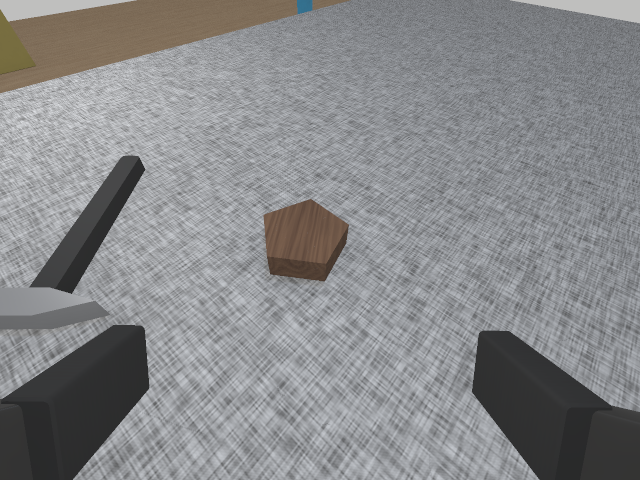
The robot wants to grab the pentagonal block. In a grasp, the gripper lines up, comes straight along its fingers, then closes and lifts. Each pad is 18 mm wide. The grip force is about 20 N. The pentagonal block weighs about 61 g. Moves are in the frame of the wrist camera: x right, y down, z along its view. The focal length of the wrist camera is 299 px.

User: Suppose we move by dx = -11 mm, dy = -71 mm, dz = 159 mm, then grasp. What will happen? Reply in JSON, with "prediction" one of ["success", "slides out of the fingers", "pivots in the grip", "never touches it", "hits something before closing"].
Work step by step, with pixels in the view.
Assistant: Open fingertips: (246, 195) and (361, 198)
Their height above the table: 53 mm
Way in: clear.
Between the pads: nothing. They close 27 mm to the side of it.
Answer: {"prediction": "never touches it"}

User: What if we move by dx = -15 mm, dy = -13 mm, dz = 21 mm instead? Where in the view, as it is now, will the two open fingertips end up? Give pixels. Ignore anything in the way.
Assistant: (140, 297) and (402, 302)

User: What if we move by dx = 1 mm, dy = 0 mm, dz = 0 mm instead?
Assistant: (152, 358) and (478, 362)

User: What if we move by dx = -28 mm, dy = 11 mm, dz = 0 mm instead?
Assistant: (49, 396) and (377, 400)
